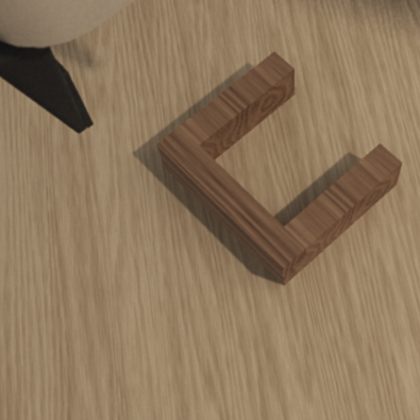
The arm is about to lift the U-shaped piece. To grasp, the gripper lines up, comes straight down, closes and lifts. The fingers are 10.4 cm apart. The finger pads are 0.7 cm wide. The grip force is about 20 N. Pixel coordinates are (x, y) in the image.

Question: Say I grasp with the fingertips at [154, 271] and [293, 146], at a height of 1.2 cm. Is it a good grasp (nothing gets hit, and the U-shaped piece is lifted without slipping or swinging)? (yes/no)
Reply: yes
